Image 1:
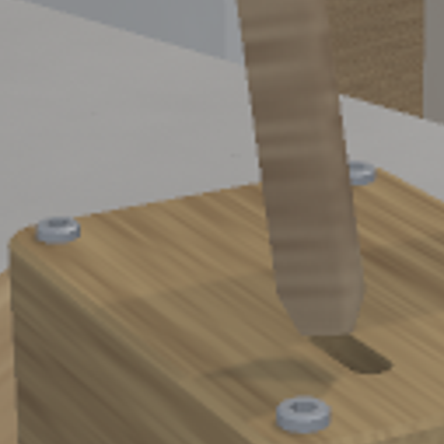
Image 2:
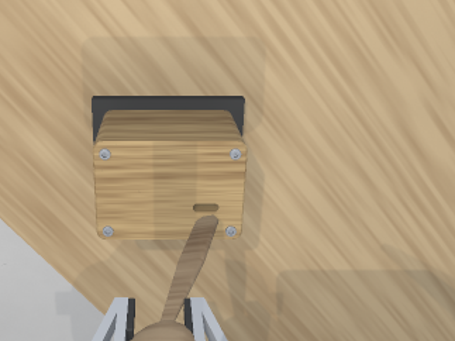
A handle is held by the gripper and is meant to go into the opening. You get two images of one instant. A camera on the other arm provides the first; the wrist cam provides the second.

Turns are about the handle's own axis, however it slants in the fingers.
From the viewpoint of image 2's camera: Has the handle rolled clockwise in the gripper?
no
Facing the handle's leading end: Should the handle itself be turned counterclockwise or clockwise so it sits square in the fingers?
counterclockwise
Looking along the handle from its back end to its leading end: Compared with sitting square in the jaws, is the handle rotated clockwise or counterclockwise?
counterclockwise
